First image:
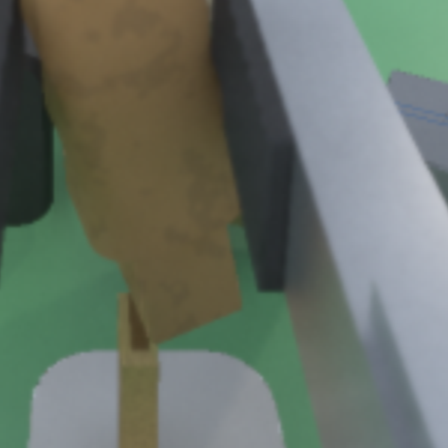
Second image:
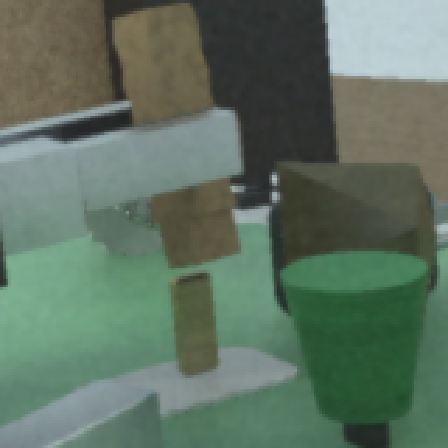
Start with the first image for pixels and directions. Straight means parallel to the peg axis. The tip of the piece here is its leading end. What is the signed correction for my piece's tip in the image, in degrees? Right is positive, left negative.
-12°

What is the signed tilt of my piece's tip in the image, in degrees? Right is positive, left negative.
12°

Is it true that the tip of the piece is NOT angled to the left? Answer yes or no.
yes

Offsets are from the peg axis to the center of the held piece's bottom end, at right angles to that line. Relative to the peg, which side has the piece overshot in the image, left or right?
Right

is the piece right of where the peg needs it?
yes

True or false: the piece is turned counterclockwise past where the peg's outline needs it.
True

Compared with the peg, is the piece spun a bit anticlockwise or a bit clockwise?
anticlockwise

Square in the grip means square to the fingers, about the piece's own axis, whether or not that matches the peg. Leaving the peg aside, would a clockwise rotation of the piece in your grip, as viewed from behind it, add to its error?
No

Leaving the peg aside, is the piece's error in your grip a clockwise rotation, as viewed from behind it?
No

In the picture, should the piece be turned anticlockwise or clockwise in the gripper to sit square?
clockwise

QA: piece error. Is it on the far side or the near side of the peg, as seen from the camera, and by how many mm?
Far side, 3.4 mm

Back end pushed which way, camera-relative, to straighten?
Away from the camera.

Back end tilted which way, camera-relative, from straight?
Toward the camera.

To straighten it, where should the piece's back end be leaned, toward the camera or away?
It should be leaned away from the camera.
